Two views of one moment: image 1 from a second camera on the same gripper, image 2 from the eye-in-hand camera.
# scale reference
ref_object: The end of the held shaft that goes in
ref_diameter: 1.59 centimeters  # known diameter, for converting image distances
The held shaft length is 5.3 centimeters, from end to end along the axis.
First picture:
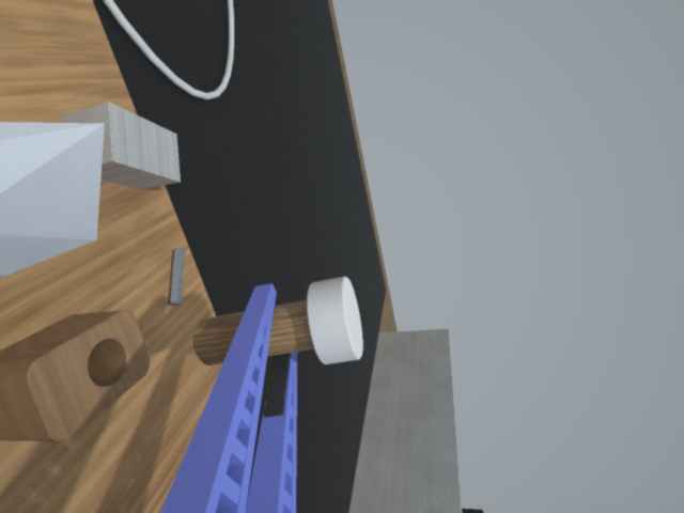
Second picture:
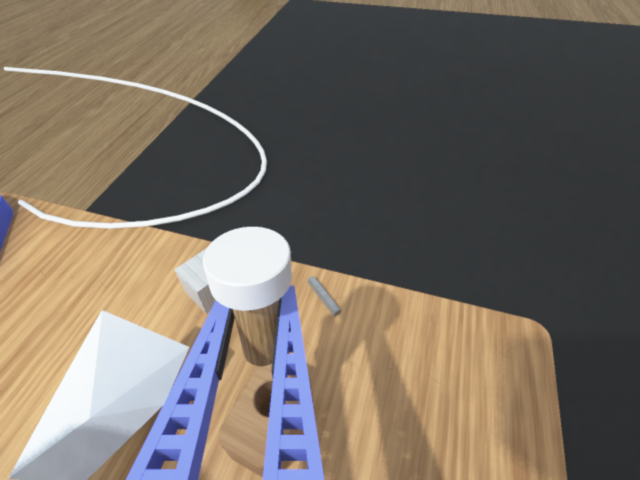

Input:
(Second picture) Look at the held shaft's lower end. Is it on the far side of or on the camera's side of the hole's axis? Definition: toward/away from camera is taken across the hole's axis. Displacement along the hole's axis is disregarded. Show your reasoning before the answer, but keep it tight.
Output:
The second picture: tip at x=263, y=350, hole at x=272, y=397
The first picture: tip at x=203, y=342, hole at x=109, y=362
Let g be the gap along the axis, d the offset away from the second picture's camera, and s the offset to the right in the second picture
s ≈ 1.9 mm
In the second picture it looks 17.7 mm out along the axis: 0.34 g + 0.94 d - 0.01 s = 17.7
In the first picture it looks 27.3 mm out along the axis: 0.7 g + 0.19 d + 0.69 s = 27.3
Solving: g = 35.5 mm, d = 6.0 mm
So: Far side
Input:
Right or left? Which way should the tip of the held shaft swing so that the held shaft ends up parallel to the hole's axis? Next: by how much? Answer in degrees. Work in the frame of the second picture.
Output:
Right, 3°
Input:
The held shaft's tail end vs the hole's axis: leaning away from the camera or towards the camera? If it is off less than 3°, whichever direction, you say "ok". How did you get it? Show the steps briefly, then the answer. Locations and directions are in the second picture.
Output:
Tip at x=263, y=350
50 mm back along its center line: x=248, y=259
If it were straight, that would be at x=244, y=275
The difference has a component of 15.6 px away from the camera
At about 2.56 px/mm, that's 15.6 / 2.56 = 6.1 mm
Its tail end leans asin(6.1 / 50) = 7° that way, so its tip points towards the camera
So: Away
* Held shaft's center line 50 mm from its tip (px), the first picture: x=345, y=318
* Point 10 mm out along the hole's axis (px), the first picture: x=132, y=361
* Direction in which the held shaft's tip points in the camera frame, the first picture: [-0.97, 0.19, 0.16]
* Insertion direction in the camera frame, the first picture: [-0.96, 0.11, 0.26]
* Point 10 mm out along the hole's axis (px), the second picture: x=269, y=389
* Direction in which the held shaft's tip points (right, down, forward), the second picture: [0.00, 0.76, 0.65]
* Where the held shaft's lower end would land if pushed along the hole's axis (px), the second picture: x=272, y=384
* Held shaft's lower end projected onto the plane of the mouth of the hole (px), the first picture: x=118, y=347
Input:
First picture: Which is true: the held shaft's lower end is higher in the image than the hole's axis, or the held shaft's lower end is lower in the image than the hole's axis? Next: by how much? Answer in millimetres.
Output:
Higher, 5.1 mm
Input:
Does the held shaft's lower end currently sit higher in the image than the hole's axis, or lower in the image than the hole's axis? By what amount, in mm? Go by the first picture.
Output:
Higher, 5.1 mm
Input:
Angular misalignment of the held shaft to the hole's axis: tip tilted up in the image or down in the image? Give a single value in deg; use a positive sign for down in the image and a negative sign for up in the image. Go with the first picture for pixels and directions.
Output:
6
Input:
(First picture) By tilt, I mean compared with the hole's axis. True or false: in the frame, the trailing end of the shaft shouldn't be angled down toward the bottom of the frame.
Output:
False
